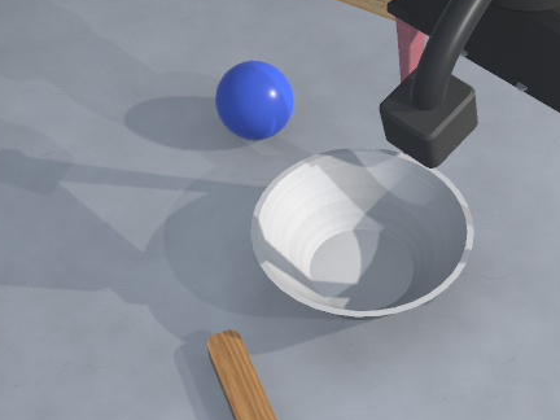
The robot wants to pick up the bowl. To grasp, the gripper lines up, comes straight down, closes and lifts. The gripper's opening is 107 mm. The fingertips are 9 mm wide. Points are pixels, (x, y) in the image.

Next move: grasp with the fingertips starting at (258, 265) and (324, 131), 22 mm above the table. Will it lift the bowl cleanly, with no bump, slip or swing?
No
